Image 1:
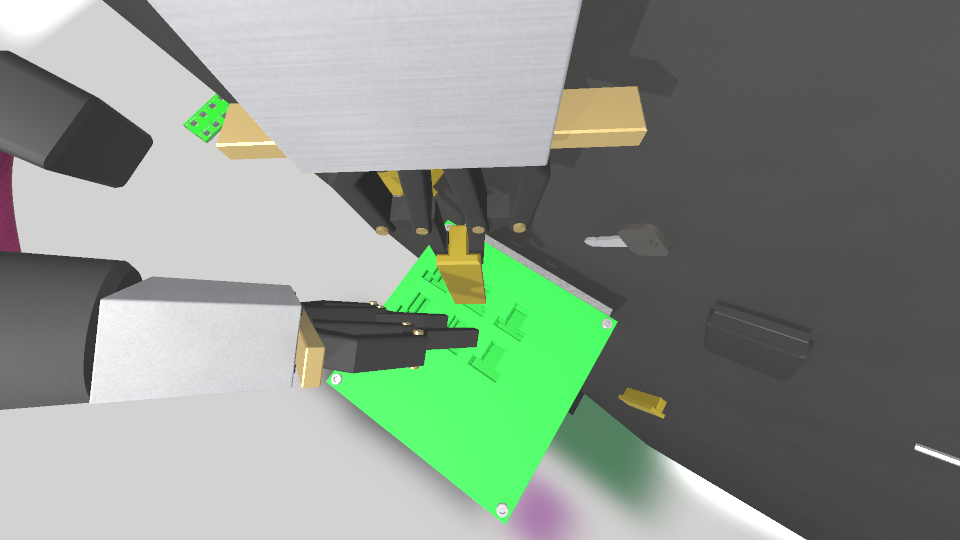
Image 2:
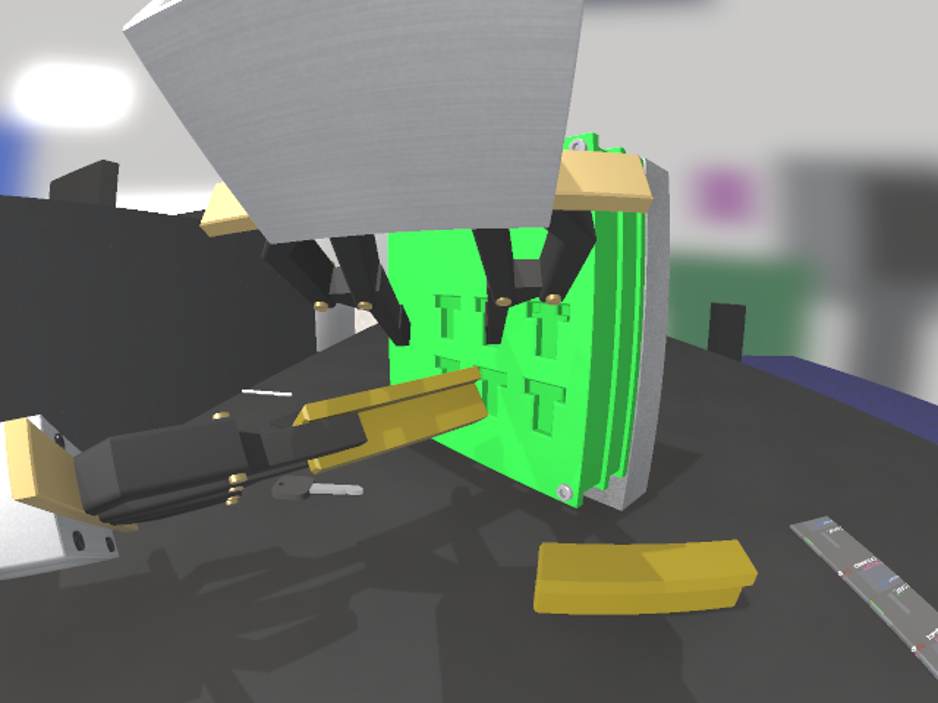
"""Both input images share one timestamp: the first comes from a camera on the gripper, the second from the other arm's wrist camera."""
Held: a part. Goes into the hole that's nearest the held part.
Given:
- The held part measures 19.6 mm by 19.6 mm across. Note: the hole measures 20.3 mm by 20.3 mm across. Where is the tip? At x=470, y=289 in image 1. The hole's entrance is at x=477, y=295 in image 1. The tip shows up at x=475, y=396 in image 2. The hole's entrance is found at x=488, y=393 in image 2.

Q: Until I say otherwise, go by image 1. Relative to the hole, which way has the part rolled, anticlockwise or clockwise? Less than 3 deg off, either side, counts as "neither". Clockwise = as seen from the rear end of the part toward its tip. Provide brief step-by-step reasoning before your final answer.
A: Across its tip, its midline runs from x=457, y=289 to x=484, y=289
Matched to the hole, that would run from x=459, y=282 to x=481, y=296
So it's rolled about 34° anticlockwise
Final answer: Anticlockwise

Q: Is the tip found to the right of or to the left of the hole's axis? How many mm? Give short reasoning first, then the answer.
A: Tip at x=470, y=289, hole at x=477, y=295
Gap along the axis ≈ 11.1 mm
Pushed straight in, it lands at x=471, y=293
Its miss has a component of 5.9 px to the left
Scale that way ≈ 1.46 px/mm
Offset = 5.9 / 1.46 = 4.0 mm
Final answer: 4.0 mm left

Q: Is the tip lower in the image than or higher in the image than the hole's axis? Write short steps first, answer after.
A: Tip at x=470, y=289, hole at x=477, y=295
Gap along the axis ≈ 11.1 mm
Pushed straight in, it lands at x=471, y=293
Its miss has a component of 1.4 px toward the top of the picture
Scale that way ≈ 1.43 px/mm
Offset = 1.4 / 1.43 = 1.0 mm
Final answer: Higher

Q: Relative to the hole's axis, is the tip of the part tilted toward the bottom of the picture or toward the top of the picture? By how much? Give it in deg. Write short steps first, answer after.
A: Tip at x=470, y=289
50 mm back along its center line: x=463, y=261
If it were straight, that would be at x=463, y=265
The difference has a component of 3.8 px toward the top of the picture
At about 1.85 px/mm, that's 3.8 / 1.85 = 2.1 mm
Its rear end leans asin(2.1 / 50) = 2° that way, so its tip points toward the bottom of the picture
Final answer: 2 deg down

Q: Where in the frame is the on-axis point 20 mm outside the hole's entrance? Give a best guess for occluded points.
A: x=476, y=287

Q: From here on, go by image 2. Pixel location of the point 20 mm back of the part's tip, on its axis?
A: x=435, y=408

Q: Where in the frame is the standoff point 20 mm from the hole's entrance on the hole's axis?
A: x=451, y=401

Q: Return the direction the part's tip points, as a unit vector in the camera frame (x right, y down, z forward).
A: [0.75, -0.15, 0.65]

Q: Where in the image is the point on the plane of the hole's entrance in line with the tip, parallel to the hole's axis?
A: x=494, y=391
